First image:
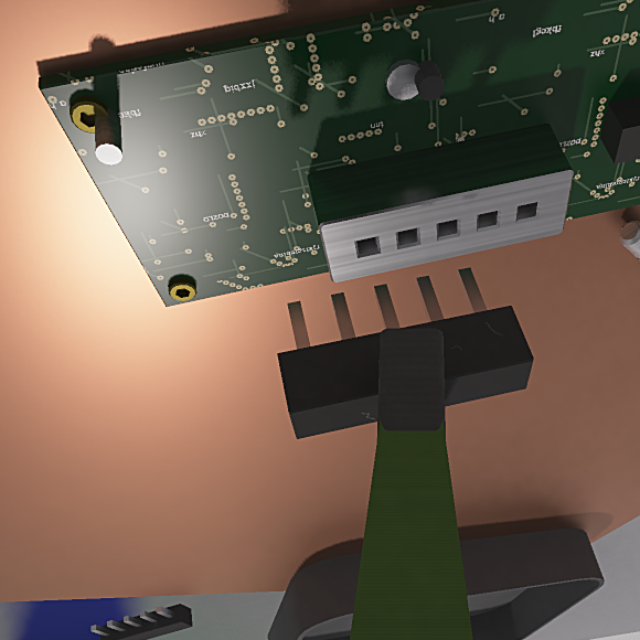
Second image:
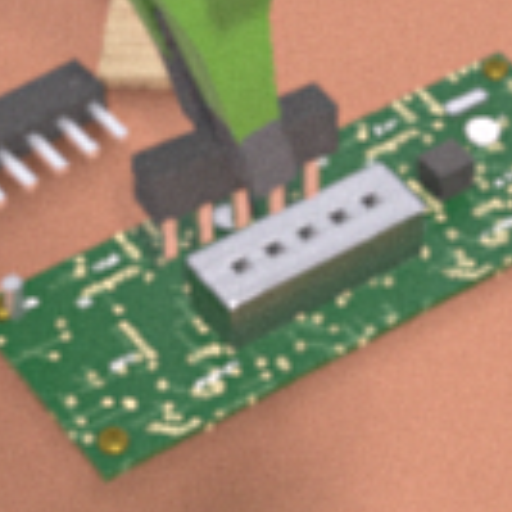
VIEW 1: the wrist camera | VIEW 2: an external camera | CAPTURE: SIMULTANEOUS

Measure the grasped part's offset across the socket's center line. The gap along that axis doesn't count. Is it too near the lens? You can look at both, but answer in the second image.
Yes
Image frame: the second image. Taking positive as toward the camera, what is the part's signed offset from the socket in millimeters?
+8.2 mm
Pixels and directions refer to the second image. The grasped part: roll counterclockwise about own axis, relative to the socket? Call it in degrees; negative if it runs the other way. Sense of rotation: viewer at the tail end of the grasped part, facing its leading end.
-3
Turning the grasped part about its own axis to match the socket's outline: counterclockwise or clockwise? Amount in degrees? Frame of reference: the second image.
Counterclockwise, 3°
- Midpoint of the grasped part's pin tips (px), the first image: [380, 289]
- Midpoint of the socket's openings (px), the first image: [448, 230]
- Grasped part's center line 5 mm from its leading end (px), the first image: [386, 309]
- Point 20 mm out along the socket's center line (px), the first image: [476, 309]
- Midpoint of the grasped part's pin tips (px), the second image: [239, 223]
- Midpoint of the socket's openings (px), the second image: [307, 231]
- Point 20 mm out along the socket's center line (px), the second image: [305, 159]
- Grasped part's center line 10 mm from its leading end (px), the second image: [238, 186]
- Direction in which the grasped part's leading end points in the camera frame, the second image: [-0.03, 0.75, 0.66]
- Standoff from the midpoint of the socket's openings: 11.0 mm
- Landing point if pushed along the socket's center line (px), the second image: [241, 262]
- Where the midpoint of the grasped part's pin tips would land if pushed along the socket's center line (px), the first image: [368, 245]
